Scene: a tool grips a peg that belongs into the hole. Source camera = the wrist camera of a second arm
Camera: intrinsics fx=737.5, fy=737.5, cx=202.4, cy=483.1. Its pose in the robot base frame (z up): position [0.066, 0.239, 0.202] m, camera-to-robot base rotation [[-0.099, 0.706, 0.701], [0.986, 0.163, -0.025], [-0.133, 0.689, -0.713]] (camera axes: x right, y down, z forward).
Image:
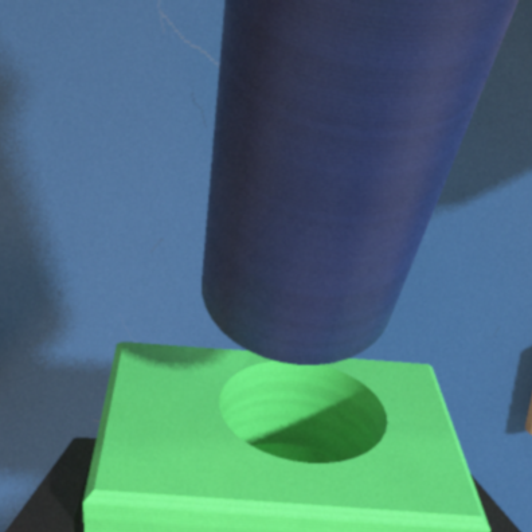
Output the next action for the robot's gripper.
Tilt the peg's rear end 3° to the left and 16° away from the viewer, pivoting on its tip. Shift the peg 4 mm to the right and 6 mm away from the viewer. Then push it straight in.
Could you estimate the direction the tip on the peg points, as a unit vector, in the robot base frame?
[0.97, 0.00, -0.25]
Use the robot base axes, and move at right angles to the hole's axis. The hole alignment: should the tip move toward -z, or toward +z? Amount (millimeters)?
5 mm -z
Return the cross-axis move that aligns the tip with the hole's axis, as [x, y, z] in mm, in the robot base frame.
[0.0, 4.7, -5.4]
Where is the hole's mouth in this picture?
[303, 407]
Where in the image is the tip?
[296, 290]
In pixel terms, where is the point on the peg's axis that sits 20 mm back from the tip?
[325, 170]
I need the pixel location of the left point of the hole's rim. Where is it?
[220, 393]
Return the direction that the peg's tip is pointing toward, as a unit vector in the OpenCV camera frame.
[-0.06, 0.51, 0.86]
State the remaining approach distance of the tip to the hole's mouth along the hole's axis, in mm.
24 mm
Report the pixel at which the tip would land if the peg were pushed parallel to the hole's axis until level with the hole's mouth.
[274, 423]
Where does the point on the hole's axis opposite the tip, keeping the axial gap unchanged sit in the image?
[329, 277]
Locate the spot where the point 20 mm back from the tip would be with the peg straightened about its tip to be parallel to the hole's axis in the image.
[321, 147]
